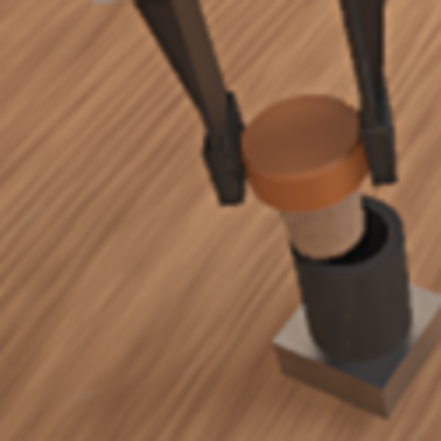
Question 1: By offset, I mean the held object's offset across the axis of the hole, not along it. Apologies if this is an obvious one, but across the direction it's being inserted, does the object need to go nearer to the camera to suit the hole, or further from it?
further

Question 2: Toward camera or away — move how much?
2.4 mm away from the camera.

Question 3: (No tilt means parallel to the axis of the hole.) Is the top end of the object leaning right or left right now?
Left

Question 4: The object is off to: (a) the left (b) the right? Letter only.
a
